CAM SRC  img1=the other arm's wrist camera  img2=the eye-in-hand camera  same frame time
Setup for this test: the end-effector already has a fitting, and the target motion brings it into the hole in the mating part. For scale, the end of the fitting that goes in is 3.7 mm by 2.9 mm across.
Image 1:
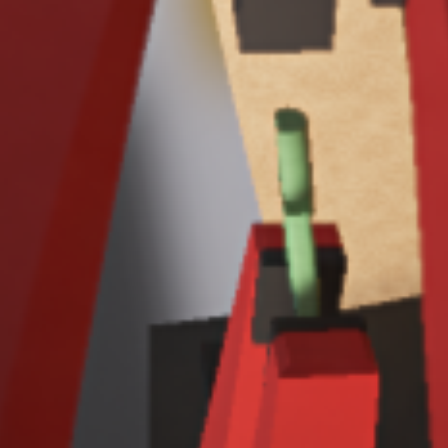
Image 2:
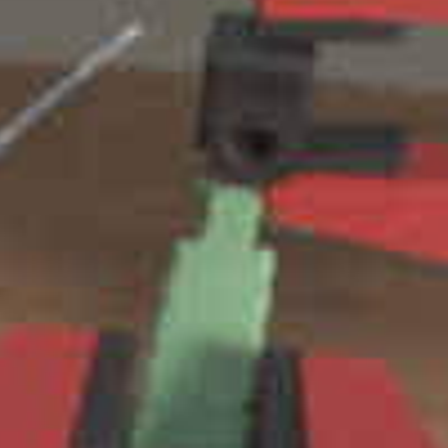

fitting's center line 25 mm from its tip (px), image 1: (305, 298)

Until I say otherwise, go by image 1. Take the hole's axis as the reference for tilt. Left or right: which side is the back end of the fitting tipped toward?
Right

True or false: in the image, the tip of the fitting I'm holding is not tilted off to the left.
False
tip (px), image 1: (286, 120)

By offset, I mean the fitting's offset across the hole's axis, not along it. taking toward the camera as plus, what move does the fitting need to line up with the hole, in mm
+1.0 mm

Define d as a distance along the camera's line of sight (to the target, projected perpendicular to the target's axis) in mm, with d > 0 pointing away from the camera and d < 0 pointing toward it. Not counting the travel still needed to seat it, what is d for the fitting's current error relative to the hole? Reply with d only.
1.0

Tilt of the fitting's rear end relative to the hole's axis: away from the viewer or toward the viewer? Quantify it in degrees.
away, 4°
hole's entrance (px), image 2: (251, 143)
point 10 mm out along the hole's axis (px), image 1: (276, 125)
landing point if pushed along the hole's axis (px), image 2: (240, 153)

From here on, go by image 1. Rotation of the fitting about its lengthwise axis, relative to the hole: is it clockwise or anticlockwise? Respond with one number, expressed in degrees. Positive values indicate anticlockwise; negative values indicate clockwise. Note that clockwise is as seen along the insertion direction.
2
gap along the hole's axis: 10.2 mm
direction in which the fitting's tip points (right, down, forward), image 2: [0.04, -0.61, 0.79]
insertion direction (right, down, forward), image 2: [-0.03, -0.52, 0.86]
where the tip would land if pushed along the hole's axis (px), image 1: (292, 21)
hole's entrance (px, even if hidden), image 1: (280, 27)
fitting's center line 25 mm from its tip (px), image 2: (193, 407)
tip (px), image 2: (235, 201)

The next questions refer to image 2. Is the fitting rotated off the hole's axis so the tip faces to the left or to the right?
right

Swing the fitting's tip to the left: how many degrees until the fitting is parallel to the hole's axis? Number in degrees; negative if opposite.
3

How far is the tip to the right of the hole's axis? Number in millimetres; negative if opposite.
-0.9

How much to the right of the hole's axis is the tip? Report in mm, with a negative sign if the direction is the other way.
-0.9
